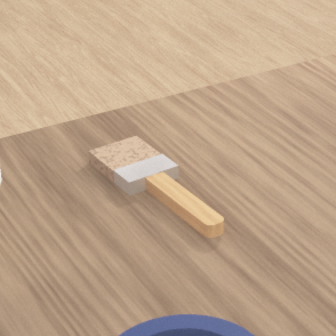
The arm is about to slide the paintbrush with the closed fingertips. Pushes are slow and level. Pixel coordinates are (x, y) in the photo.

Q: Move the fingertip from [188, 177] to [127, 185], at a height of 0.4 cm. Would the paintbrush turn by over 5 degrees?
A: Yes
